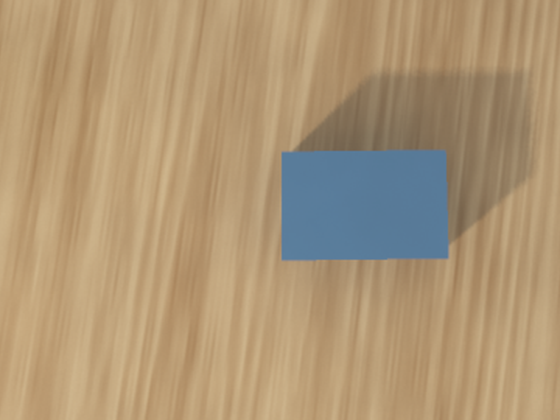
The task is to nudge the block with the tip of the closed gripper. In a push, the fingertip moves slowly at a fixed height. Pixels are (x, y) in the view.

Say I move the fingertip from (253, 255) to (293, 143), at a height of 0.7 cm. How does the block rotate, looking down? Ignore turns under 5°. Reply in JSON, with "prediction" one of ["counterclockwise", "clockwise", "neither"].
{"prediction": "clockwise"}
